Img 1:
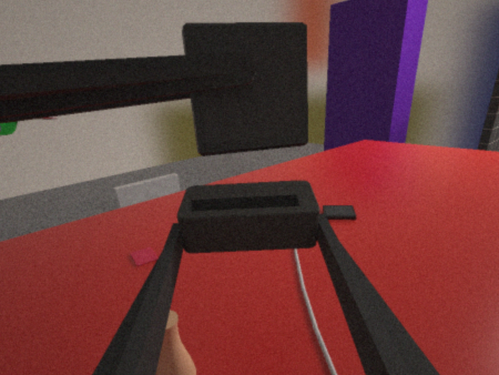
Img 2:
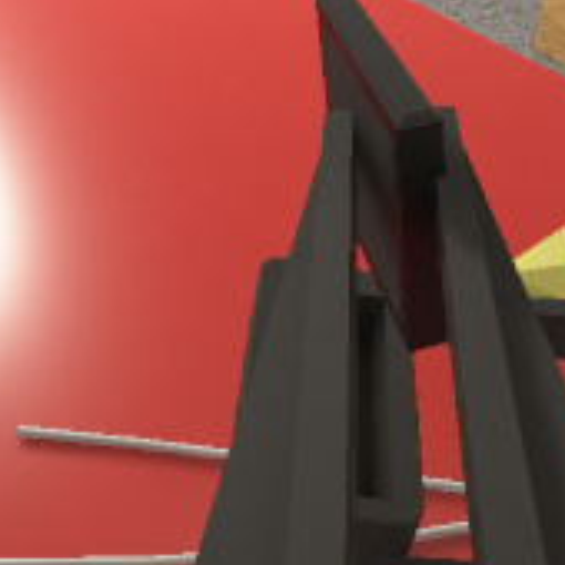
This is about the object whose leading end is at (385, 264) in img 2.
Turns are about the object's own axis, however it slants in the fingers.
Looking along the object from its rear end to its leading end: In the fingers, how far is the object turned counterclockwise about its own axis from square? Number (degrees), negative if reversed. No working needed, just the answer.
+16
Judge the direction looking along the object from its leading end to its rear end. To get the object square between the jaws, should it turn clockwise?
No
